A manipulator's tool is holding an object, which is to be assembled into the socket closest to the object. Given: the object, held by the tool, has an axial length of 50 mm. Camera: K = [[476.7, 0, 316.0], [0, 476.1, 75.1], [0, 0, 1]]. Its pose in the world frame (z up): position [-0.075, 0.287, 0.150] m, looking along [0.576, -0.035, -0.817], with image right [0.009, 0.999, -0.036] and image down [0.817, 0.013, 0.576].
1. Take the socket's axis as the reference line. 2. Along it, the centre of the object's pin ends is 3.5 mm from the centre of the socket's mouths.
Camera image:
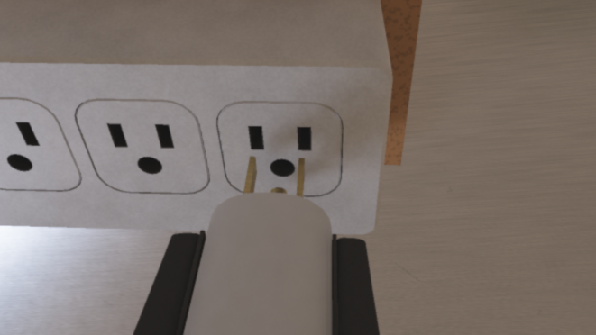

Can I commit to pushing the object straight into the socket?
Not yet. Shift the object 5.9 mm closer to the camera. Then slide it straight in.
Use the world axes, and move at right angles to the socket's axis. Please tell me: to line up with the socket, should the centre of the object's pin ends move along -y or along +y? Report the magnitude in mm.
0.8 mm +y
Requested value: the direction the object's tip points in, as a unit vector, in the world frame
[-0.03, -0.02, -1.00]
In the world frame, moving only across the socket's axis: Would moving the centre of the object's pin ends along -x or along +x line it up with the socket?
-x
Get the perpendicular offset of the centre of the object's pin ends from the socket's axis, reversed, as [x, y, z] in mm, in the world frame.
[-5.9, 0.8, 0.0]
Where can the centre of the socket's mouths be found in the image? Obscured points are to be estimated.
(281, 152)
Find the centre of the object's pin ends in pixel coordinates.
(278, 177)
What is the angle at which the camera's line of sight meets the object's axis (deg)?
49
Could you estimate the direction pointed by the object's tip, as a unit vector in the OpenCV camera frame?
[0.02, -0.60, 0.80]
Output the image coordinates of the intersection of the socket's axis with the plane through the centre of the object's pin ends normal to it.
(280, 162)
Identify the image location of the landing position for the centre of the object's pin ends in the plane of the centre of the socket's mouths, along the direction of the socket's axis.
(279, 167)
